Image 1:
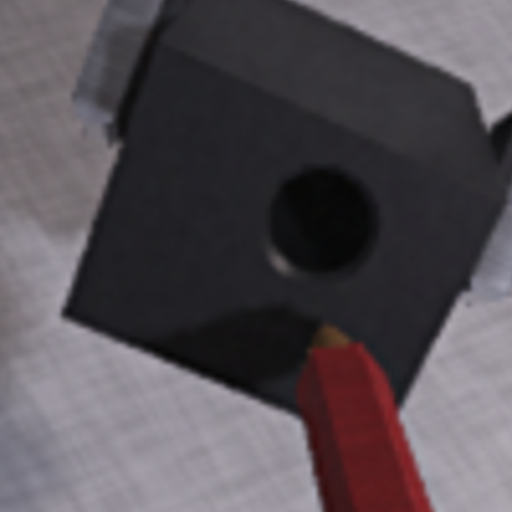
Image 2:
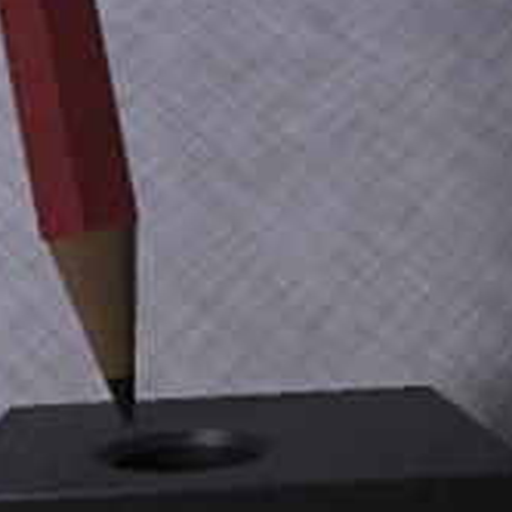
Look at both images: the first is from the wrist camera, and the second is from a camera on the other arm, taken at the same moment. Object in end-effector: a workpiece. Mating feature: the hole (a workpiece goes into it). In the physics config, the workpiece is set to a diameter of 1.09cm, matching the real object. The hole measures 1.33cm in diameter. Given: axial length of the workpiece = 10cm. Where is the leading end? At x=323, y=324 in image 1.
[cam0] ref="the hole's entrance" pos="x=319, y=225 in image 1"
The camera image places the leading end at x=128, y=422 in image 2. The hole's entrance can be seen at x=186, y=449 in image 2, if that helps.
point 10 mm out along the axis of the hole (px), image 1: x=315, y=248
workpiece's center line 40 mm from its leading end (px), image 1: x=362, y=461
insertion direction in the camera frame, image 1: [0.08, -0.52, 0.85]
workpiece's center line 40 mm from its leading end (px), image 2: x=51, y=25
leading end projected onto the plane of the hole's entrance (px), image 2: x=129, y=424
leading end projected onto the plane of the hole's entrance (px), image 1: x=323, y=324
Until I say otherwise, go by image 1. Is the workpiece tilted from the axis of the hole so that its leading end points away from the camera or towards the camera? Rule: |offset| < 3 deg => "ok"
ok
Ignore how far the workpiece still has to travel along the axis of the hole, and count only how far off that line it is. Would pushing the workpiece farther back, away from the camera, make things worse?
Yes
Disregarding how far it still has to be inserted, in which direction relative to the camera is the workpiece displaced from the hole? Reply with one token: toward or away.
away
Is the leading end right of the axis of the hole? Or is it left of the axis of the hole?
right
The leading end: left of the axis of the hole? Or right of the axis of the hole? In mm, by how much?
right, 2.1 mm
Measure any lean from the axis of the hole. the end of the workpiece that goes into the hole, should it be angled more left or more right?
right
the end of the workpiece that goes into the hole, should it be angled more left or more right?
right
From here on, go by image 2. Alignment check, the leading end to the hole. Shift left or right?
right
